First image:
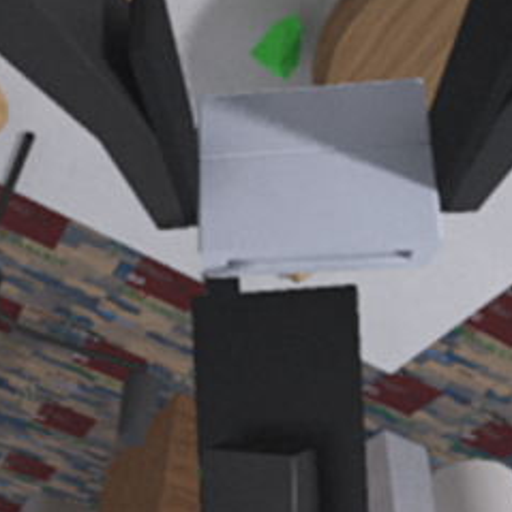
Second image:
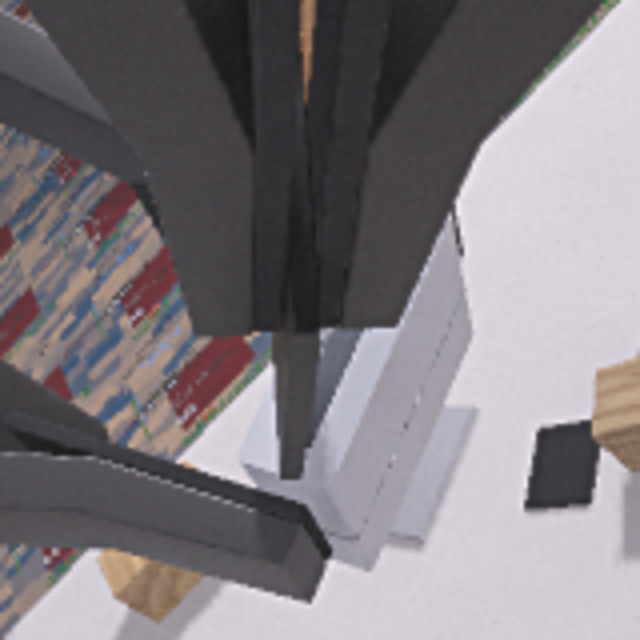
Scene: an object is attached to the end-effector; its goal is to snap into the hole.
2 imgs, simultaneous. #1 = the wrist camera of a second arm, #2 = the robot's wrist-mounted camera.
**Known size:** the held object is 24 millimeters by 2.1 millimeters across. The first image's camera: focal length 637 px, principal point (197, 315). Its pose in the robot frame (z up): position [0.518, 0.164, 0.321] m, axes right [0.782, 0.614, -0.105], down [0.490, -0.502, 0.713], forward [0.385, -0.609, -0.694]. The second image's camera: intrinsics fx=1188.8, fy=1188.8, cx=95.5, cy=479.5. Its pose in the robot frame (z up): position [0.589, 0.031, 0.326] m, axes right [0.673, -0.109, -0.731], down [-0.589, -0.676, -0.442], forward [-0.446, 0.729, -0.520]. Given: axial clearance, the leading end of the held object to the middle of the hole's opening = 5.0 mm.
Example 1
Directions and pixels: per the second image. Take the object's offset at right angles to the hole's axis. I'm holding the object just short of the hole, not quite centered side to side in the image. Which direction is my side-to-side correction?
Rightward.
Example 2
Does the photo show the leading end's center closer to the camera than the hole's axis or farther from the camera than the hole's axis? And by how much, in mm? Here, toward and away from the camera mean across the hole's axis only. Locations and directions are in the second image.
3 mm closer
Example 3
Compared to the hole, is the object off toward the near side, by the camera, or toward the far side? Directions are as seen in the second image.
Toward the near side, 3 mm.
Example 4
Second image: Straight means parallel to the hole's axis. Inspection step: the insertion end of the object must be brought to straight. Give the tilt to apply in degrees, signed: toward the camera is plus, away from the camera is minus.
11°
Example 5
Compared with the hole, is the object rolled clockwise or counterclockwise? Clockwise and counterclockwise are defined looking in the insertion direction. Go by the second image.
Counterclockwise
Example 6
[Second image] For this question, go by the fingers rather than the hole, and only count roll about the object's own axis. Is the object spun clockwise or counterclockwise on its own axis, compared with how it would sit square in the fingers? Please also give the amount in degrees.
0 deg
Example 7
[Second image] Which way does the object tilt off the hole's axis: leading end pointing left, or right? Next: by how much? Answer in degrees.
12 deg left
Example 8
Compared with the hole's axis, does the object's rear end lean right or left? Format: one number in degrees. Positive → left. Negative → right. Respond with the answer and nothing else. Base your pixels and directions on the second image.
-12
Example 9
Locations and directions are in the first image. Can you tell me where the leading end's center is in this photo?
(268, 290)
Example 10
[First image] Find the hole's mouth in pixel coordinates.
(316, 260)
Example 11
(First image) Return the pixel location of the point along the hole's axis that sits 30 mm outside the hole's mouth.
(329, 482)
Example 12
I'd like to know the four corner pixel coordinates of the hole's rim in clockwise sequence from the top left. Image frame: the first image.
(225, 260), (411, 251), (407, 259), (227, 268)
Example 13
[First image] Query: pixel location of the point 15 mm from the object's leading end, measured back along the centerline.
(273, 401)
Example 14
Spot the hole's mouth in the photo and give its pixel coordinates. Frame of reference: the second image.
(345, 333)
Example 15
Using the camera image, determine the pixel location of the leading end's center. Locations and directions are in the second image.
(283, 360)
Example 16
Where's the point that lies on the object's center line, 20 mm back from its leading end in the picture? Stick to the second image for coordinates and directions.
(290, 260)
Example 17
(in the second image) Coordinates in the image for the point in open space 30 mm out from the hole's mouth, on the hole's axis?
(273, 142)
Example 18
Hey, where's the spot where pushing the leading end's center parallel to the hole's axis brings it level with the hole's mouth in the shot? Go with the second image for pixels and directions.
(295, 384)
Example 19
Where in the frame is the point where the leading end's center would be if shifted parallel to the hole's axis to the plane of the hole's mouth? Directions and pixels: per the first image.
(267, 255)
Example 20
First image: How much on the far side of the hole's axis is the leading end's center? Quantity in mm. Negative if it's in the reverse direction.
-3
